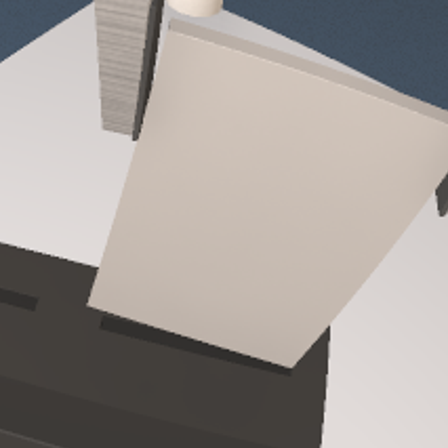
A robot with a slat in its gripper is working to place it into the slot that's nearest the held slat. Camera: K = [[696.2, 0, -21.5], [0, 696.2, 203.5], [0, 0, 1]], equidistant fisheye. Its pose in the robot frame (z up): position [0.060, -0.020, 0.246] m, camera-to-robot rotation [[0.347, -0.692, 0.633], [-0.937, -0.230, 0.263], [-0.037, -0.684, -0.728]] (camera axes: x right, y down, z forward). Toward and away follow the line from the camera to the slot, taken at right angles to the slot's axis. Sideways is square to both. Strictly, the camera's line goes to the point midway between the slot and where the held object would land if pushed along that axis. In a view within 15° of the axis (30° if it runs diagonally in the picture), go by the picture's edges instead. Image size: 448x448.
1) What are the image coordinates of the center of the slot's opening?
(197, 346)
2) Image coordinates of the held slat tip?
(192, 331)
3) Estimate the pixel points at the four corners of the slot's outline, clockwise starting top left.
(103, 314), (292, 361), (291, 376), (99, 328)
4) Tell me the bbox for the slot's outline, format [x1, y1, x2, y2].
[99, 314, 292, 376]
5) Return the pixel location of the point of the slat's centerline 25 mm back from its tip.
(223, 278)
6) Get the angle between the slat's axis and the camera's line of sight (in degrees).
34°
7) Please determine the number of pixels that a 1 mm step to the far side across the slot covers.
2.9
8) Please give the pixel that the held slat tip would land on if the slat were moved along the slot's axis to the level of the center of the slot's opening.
(179, 366)
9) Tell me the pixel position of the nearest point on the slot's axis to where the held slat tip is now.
(211, 310)
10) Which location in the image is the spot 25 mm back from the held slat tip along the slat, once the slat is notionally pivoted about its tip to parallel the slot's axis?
(214, 272)
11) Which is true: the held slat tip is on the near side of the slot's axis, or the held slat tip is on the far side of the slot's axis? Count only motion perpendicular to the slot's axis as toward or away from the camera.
Near side
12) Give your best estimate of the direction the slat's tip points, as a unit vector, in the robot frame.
[0.05, 0.09, -0.99]
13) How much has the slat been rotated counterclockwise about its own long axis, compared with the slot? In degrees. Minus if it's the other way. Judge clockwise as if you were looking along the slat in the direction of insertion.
0
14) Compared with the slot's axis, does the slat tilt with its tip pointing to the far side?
Yes
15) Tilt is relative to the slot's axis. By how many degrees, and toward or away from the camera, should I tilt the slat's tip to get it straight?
2 degrees, toward the camera.
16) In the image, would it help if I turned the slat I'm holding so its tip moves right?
Yes
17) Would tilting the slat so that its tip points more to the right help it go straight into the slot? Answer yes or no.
yes
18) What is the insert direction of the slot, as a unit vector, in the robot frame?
[0.00, 0.00, -1.00]
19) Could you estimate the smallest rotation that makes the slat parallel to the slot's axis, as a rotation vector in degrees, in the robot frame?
[-5, 3, 0]
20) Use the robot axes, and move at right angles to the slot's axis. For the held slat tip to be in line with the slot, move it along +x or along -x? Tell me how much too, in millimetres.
+x, 8.1 mm
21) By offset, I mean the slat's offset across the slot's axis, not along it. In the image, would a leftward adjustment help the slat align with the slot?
No
